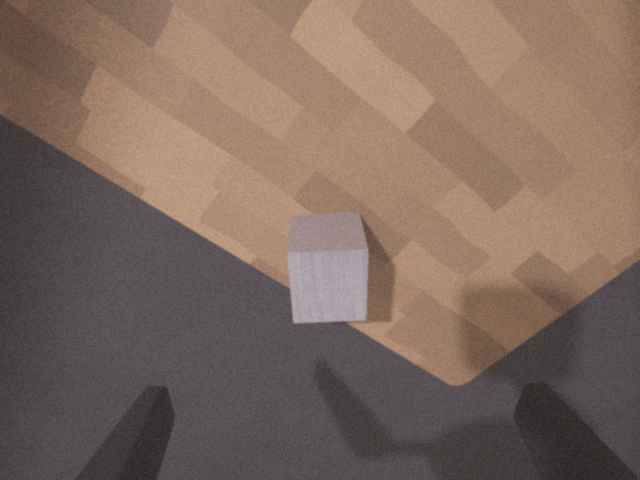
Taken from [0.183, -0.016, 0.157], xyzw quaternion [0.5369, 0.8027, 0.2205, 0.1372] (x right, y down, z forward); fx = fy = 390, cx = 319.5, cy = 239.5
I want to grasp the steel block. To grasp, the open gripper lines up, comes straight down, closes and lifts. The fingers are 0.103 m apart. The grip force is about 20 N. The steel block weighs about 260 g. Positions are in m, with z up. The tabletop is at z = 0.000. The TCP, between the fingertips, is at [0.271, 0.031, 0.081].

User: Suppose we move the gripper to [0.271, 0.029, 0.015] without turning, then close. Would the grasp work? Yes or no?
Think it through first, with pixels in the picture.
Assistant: Open fingertips: [214, 273] and [447, 273]
Their height above the table: 0.015 m
Way in: clear.
The fingers overlap it by 0.016 m from their tips.
Width at the pads: 0.030 m
Once gripped, the pads press on it head-on.
Weight: about 260 g
Center of mass: [327, 266], 0.004 m horizontally from the middle of where it's gripped
The pads can hold that.
Answer: Yes
